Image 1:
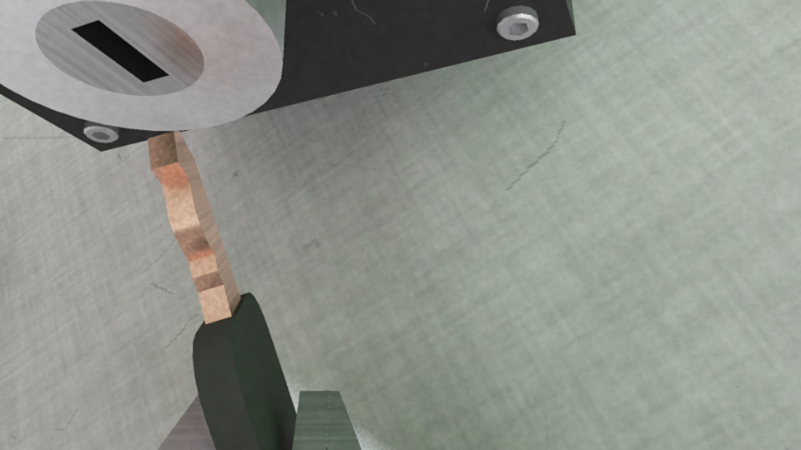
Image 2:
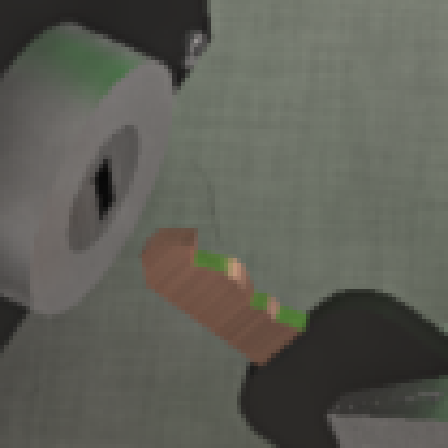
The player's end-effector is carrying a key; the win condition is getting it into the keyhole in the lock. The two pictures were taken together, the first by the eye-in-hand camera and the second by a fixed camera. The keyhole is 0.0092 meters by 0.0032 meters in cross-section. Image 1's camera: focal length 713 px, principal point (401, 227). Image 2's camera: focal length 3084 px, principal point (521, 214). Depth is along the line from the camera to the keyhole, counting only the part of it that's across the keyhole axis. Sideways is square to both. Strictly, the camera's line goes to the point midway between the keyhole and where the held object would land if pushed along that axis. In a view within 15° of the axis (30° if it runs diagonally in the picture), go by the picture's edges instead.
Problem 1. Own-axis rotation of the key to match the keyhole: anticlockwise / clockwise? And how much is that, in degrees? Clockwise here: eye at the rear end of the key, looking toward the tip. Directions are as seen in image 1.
Anticlockwise, 24 degrees
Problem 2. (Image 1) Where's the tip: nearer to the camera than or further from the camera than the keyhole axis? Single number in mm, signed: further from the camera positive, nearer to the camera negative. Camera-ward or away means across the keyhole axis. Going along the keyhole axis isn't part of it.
4.9
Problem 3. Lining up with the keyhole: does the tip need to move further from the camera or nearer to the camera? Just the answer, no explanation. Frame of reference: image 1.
Nearer
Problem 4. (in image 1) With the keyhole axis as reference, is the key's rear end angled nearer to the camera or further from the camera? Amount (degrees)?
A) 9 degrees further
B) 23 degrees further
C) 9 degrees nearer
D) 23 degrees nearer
B
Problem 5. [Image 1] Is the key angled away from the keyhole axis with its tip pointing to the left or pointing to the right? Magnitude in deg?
Left, 26 degrees
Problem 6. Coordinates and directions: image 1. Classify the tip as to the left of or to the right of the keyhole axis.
Right
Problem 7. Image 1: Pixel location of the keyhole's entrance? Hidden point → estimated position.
(122, 53)
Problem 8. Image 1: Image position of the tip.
(163, 134)
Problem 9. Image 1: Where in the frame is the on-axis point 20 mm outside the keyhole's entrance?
(91, 257)
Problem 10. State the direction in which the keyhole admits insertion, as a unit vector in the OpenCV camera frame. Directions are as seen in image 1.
[-0.01, -0.93, 0.37]
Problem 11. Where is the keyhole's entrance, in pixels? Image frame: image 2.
(103, 188)
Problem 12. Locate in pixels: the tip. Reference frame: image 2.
(150, 241)
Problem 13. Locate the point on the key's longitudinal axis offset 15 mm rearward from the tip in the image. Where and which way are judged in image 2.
(260, 320)
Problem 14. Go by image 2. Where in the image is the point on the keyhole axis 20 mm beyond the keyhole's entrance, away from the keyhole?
(270, 265)
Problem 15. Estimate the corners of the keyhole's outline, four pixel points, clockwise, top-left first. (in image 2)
(107, 154), (115, 199), (100, 222), (92, 177)
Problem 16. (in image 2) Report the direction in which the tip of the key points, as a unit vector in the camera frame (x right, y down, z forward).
[-0.75, -0.57, -0.33]
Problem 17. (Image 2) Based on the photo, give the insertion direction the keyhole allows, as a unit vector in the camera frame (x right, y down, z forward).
[-0.89, -0.40, 0.21]
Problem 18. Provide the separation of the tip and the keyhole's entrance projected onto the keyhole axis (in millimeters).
5.2 mm
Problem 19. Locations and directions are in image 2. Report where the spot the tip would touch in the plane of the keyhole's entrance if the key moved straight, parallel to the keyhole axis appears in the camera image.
(108, 222)
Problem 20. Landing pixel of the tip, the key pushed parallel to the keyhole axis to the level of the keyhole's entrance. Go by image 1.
(169, 89)
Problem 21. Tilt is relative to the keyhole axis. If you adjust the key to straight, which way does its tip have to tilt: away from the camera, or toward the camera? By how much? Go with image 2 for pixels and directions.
Away from the camera, 32 degrees
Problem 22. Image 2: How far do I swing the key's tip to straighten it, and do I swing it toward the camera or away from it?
32°, away from the camera
